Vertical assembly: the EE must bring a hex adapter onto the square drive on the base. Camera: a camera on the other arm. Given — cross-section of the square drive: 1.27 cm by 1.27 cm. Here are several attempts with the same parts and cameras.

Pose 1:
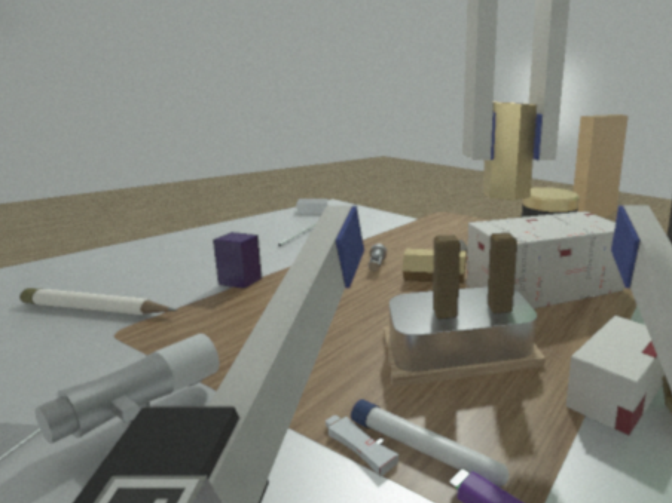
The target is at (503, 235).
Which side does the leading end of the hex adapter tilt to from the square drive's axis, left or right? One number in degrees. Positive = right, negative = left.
0
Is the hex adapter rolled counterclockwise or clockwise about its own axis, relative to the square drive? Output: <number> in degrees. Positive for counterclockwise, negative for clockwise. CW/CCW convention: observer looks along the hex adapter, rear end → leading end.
0
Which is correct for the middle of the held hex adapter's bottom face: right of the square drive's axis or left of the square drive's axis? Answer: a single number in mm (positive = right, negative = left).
0.0

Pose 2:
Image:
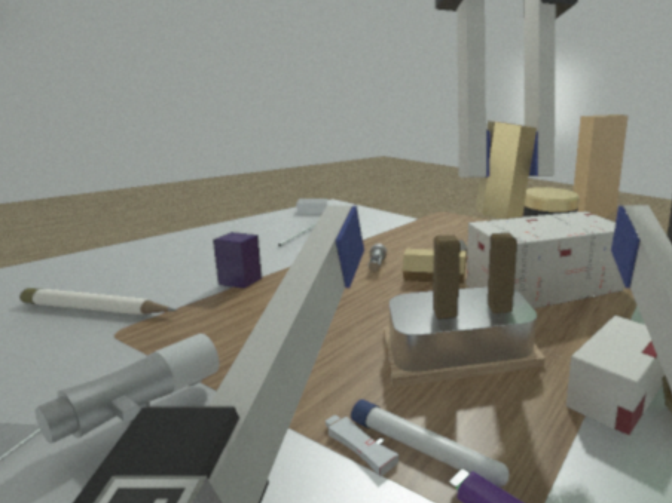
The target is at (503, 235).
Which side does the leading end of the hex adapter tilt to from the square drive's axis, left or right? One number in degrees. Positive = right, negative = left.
-5
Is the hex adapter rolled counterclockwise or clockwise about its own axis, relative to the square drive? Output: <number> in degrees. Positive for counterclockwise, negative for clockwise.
0
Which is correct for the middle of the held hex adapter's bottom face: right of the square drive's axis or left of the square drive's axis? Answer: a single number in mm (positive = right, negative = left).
-3.7

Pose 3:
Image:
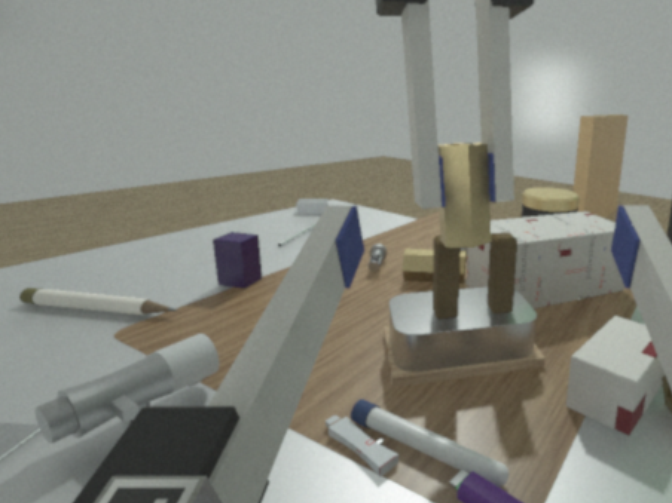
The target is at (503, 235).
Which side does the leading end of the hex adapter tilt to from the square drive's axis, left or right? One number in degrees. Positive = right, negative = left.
5
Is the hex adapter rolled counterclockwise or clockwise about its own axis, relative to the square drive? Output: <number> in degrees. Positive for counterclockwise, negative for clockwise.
1
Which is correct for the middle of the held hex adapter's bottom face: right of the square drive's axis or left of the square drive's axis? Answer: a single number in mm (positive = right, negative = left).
-20.3

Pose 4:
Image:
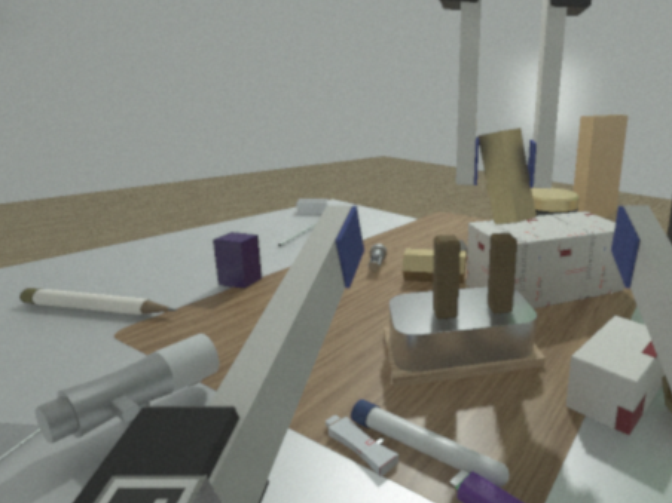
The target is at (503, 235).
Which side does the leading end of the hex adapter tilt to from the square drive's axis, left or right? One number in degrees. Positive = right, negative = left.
14
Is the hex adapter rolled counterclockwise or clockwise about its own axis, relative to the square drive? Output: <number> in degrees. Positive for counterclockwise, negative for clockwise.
-13
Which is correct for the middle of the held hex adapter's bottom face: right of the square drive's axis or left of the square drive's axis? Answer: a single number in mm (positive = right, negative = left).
5.4

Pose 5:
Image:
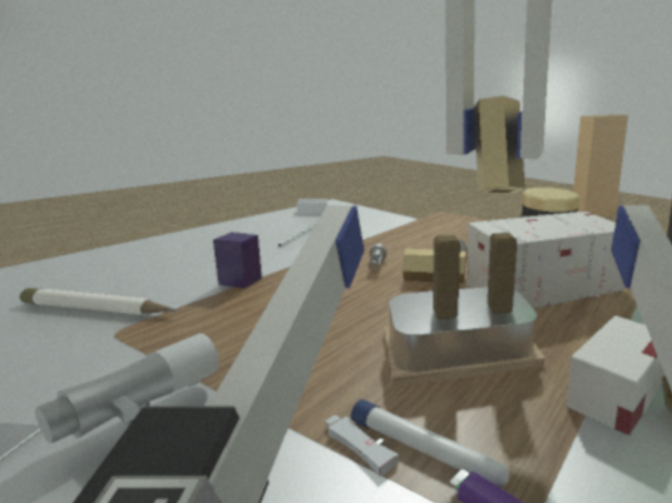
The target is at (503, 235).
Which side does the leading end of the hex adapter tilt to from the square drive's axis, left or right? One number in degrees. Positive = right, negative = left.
7
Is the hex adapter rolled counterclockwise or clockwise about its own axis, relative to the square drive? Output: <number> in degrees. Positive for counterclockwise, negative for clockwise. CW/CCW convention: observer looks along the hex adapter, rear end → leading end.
-2
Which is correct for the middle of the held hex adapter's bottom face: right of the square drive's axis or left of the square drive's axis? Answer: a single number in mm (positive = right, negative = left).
-2.8

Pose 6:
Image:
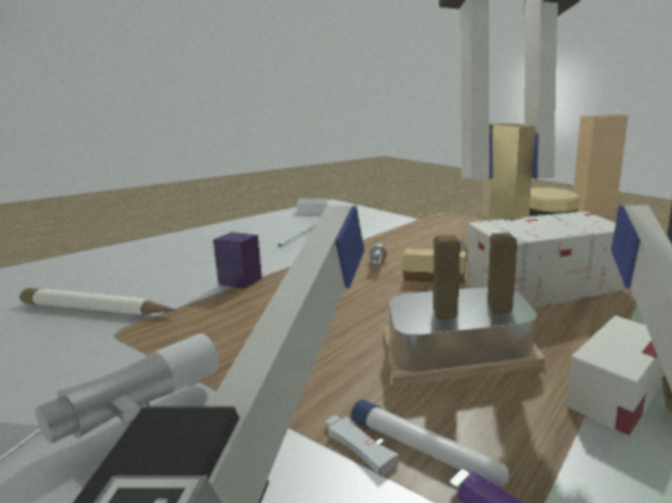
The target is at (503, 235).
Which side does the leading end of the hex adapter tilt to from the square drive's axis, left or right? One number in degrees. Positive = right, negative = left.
0
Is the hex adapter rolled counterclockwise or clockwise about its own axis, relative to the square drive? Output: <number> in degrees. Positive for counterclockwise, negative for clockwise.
0
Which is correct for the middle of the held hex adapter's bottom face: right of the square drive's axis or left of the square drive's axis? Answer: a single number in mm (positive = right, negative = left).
0.0

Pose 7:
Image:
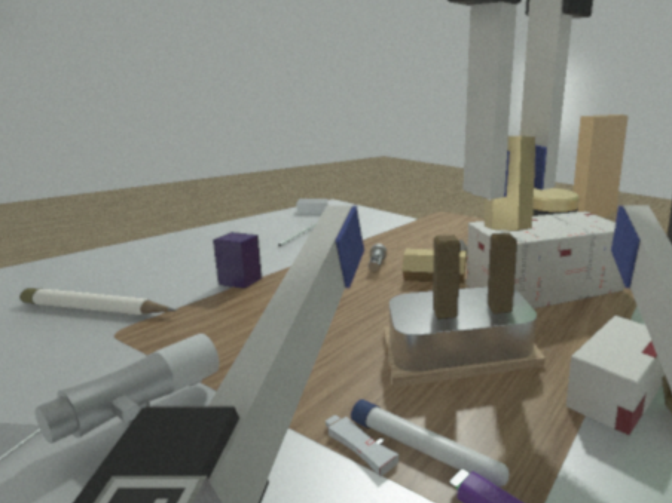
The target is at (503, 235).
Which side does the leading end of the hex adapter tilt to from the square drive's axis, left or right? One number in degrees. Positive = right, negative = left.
2
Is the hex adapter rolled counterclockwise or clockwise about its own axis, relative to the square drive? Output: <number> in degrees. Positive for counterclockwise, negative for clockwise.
3
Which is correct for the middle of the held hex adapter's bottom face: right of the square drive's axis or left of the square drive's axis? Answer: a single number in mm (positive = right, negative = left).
1.8

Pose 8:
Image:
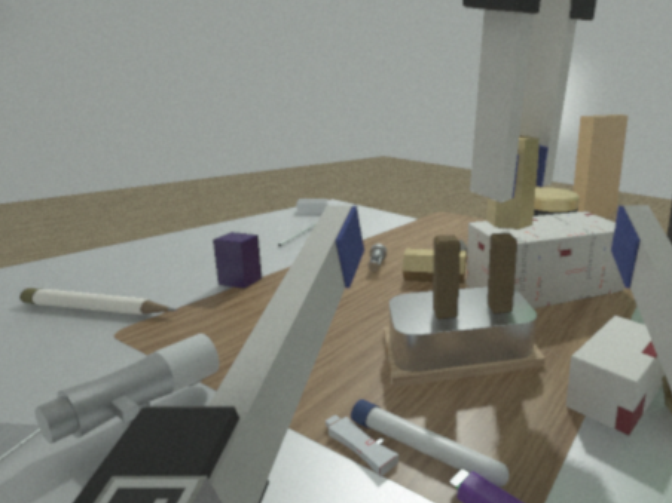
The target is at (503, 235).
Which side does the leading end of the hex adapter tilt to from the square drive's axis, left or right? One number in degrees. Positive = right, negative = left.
0
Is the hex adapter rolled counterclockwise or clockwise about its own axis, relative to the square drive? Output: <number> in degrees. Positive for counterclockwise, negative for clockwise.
3
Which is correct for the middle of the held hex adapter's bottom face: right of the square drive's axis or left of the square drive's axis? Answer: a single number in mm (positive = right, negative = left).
2.7
